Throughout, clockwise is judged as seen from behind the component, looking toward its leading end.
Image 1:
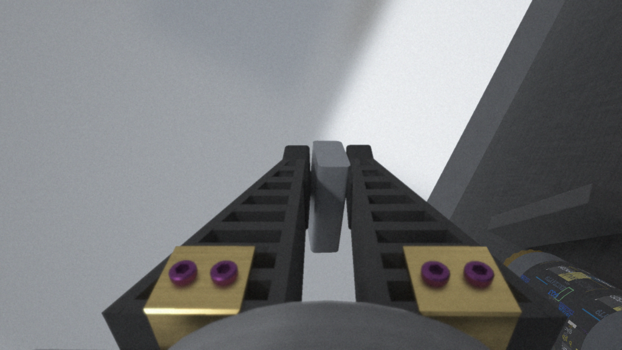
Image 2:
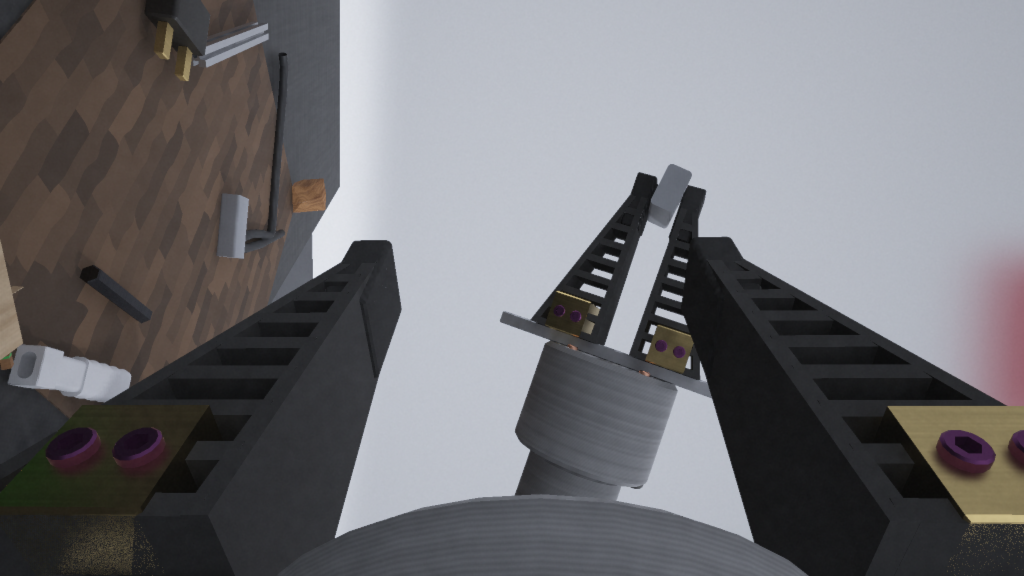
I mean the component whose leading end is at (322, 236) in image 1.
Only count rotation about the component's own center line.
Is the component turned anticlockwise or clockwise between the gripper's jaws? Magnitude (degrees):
Anticlockwise, 8°
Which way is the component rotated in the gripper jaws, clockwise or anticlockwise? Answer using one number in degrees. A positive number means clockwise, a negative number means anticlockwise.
-8
